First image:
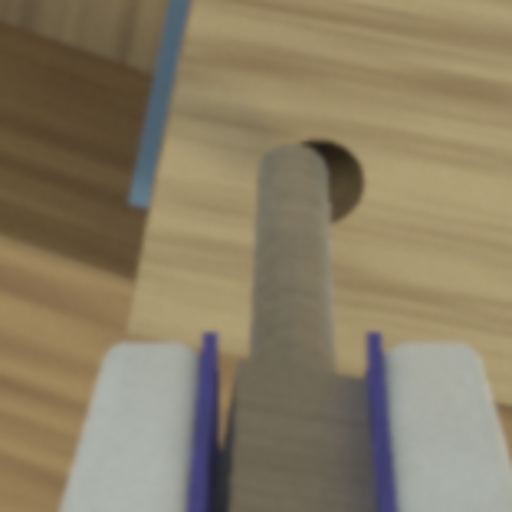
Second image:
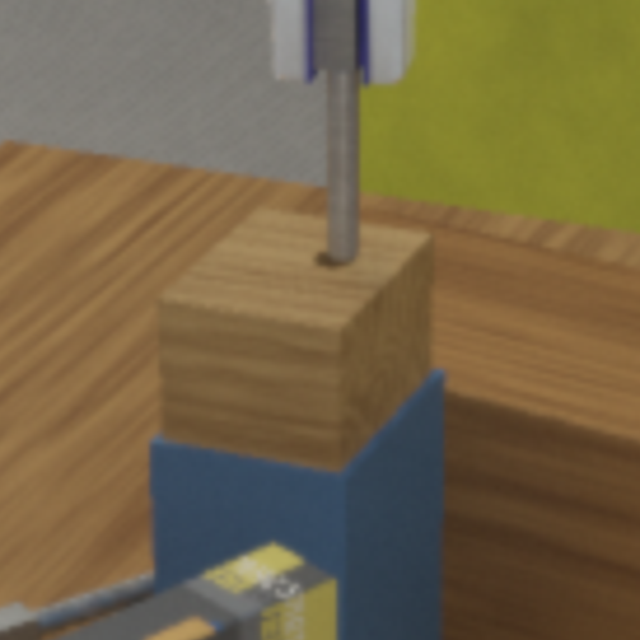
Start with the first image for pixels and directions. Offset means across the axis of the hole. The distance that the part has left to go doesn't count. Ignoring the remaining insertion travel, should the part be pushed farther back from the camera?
Yes.

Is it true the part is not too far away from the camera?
Yes

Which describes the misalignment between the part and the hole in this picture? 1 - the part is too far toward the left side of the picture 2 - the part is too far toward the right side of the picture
1

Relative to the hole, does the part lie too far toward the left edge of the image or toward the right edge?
It lies too far toward the left edge.

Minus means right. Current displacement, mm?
2 mm
